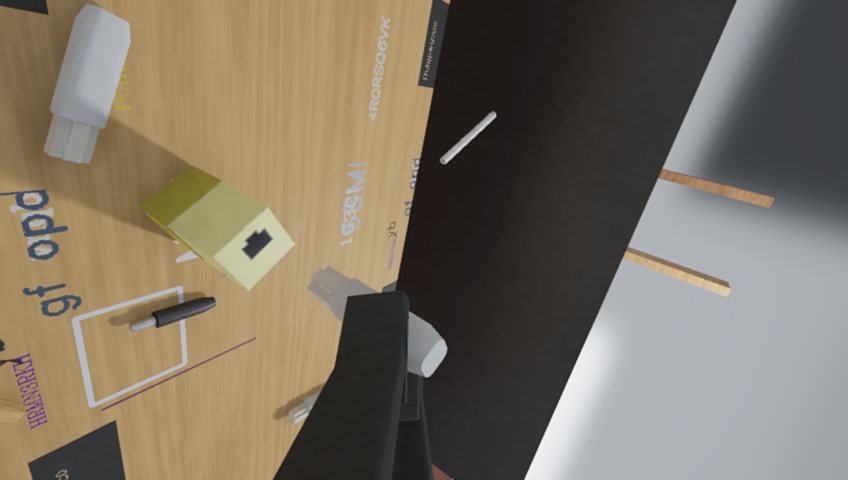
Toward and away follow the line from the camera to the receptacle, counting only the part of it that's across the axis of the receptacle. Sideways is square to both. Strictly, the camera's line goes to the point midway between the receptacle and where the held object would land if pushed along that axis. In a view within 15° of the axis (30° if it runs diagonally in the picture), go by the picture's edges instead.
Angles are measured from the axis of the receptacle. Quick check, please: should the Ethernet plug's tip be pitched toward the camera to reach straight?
Yes
